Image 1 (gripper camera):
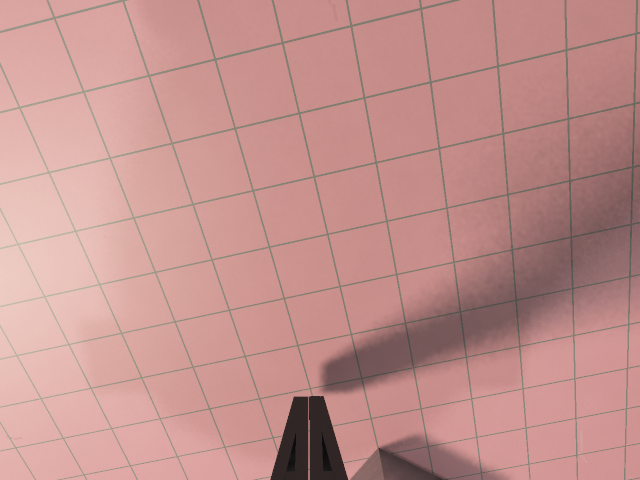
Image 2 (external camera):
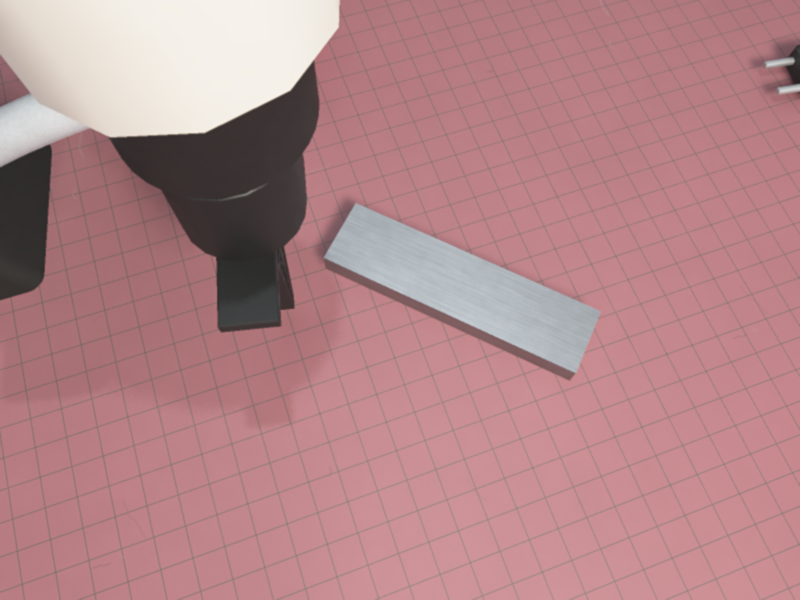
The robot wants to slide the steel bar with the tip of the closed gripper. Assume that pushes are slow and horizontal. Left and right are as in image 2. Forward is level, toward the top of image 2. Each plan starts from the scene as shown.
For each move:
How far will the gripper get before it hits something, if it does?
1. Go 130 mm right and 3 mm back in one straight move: About 54 mm
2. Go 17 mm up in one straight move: All the way
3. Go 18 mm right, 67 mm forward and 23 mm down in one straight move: About 28 mm
